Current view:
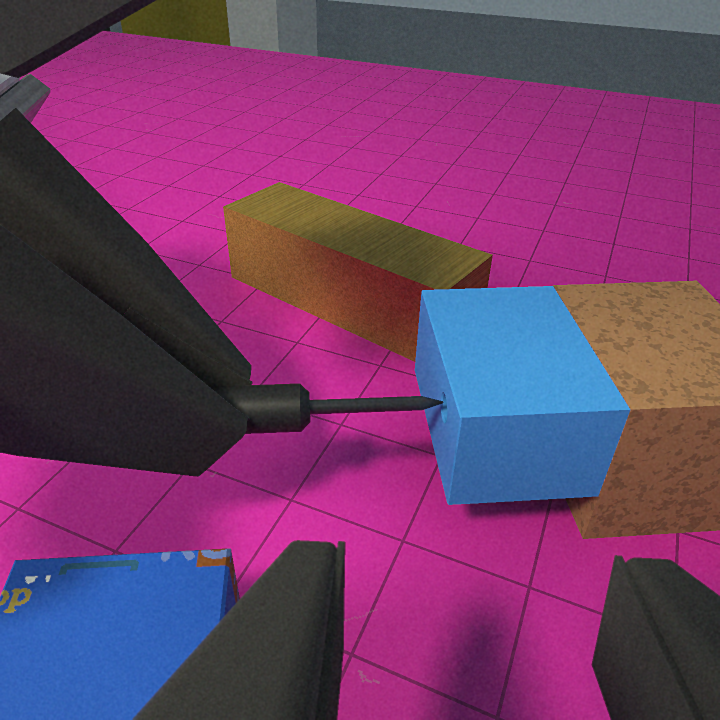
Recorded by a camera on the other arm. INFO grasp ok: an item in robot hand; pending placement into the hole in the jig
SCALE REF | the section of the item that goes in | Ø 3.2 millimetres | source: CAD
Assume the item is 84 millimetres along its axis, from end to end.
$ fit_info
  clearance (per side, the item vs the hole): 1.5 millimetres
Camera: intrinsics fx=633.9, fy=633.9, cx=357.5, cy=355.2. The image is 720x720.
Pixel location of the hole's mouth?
[443, 407]
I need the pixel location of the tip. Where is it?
[443, 402]
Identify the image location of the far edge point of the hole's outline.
[441, 407]
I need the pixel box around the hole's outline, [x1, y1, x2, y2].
[441, 393, 446, 421]
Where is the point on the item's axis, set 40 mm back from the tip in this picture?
[261, 408]
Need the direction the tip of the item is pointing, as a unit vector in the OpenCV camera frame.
[1.00, -0.03, 0.07]
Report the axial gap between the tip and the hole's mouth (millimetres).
0 mm
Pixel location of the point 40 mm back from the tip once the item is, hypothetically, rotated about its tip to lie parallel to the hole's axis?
[261, 410]
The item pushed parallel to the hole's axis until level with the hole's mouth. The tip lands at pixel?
[443, 402]
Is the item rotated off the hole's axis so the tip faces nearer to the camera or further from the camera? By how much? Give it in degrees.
0°
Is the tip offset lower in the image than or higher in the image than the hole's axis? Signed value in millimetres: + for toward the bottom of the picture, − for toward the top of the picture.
-1
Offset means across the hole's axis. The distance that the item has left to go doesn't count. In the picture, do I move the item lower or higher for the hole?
Move it lower in the picture.
